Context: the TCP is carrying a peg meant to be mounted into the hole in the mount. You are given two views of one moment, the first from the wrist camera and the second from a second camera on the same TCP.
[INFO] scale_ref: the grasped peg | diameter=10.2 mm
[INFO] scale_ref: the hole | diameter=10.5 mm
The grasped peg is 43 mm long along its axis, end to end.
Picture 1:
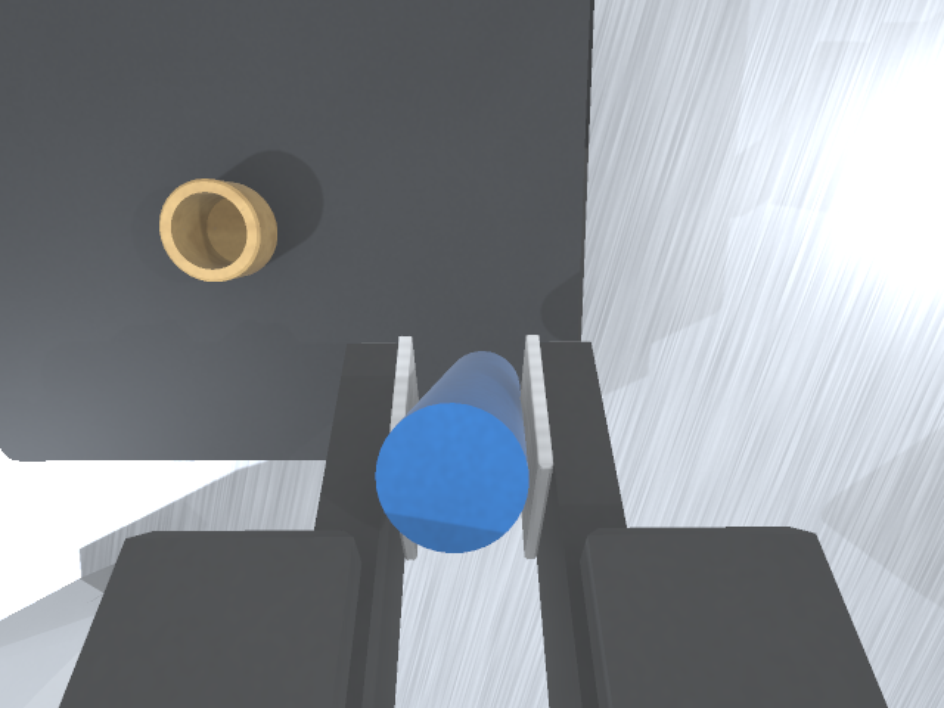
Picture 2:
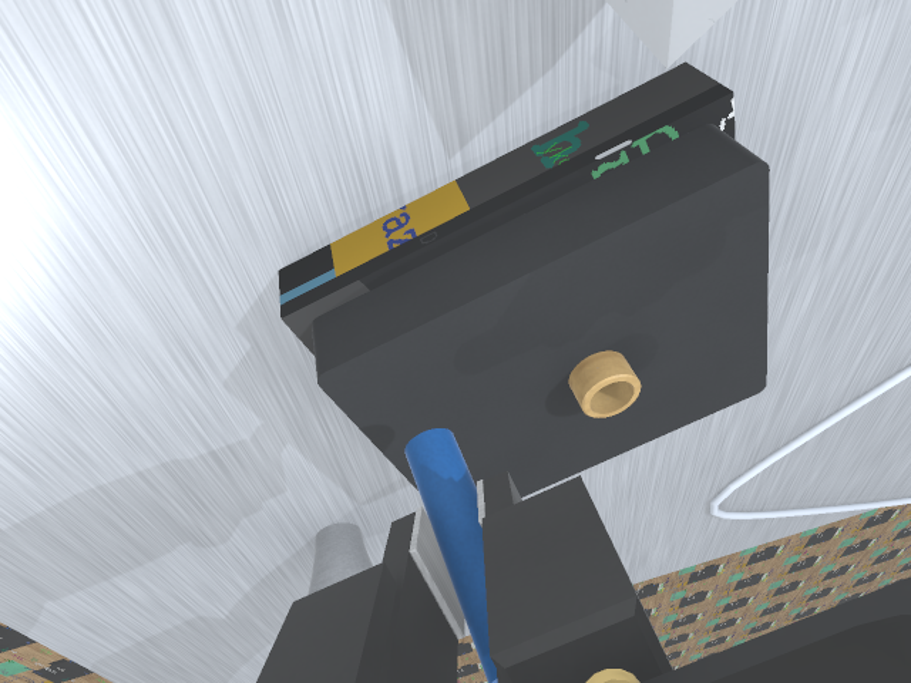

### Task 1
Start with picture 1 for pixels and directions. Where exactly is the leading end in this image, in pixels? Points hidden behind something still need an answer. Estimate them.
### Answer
[482, 388]
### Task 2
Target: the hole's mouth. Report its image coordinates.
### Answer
[208, 231]
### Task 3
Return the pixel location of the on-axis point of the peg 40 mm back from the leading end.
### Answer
[455, 467]
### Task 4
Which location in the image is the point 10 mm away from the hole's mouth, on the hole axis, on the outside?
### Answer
[174, 232]
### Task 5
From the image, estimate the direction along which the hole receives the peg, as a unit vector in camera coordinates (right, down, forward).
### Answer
[0.00, -0.23, 0.97]
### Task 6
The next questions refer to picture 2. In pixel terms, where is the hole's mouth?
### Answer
[612, 398]
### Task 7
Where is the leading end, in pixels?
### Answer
[429, 444]
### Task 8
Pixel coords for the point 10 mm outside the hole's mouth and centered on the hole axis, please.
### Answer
[632, 432]
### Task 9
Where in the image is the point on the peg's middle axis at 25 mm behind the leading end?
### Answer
[476, 562]
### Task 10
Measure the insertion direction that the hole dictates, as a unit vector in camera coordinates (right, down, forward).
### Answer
[-0.24, -0.67, 0.70]
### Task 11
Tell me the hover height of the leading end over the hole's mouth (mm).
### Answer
6.5 mm
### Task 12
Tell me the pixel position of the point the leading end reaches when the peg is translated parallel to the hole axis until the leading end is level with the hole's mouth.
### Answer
[422, 419]
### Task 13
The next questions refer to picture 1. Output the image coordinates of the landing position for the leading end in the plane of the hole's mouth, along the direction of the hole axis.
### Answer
[481, 376]
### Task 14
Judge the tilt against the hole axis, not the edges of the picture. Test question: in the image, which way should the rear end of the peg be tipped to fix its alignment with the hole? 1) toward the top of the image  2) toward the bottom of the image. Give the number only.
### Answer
2
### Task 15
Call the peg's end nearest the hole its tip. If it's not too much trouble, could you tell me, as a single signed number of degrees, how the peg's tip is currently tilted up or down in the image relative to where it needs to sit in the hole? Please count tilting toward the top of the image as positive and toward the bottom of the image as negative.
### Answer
-8°
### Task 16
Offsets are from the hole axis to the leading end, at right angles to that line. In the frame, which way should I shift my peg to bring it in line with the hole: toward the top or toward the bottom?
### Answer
top
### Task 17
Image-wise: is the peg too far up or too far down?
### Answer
Too far down
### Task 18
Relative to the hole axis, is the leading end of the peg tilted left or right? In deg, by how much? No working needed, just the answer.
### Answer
Right, 4°
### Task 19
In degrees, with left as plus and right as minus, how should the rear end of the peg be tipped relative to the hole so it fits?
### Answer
-4°
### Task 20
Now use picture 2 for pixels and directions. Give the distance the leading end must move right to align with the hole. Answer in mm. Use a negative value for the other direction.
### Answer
+38.8
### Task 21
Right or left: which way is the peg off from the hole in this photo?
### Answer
It's off to the left.
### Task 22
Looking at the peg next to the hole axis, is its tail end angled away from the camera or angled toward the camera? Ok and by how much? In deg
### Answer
Away, 7°
